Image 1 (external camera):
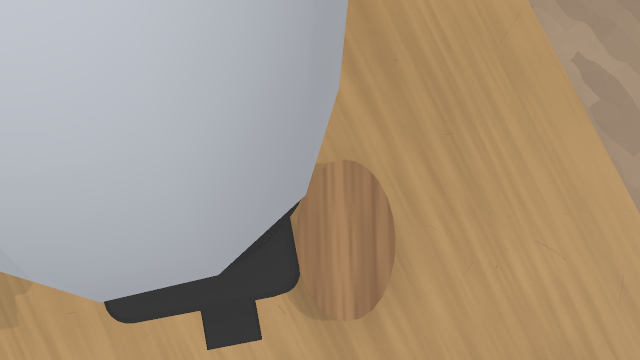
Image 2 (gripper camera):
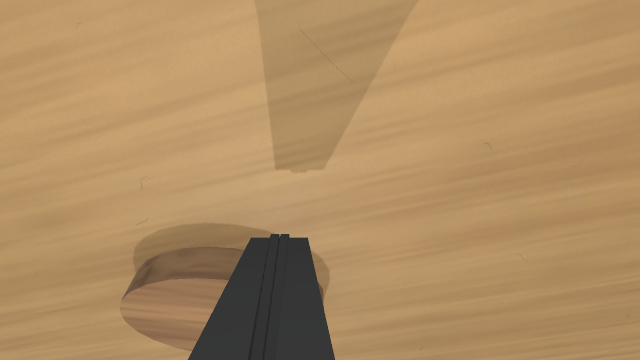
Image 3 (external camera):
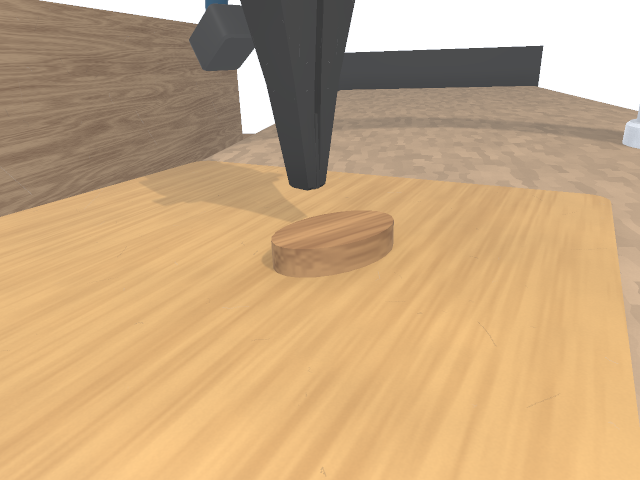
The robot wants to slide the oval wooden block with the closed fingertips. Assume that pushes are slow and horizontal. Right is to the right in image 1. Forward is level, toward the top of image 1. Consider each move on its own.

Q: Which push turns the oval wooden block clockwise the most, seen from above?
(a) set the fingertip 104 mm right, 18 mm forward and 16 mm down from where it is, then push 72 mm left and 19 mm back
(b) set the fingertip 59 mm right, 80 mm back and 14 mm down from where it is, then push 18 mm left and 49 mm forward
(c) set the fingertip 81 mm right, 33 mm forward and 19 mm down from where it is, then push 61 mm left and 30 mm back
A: (b)

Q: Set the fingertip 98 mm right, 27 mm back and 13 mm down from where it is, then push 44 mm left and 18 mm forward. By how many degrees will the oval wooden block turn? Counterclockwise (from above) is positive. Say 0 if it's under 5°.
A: 20

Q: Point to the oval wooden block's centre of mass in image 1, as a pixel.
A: [345, 240]

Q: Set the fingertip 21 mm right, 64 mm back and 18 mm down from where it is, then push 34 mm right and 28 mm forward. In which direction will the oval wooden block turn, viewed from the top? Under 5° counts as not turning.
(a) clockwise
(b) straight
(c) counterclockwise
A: c

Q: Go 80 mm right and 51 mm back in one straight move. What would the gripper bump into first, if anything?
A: Nothing

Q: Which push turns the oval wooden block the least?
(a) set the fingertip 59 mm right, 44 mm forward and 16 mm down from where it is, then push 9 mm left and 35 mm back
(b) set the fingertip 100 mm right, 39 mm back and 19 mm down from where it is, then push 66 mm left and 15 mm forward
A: (a)

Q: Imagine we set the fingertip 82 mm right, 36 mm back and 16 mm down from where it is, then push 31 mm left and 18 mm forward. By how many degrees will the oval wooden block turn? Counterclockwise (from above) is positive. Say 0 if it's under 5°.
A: 0
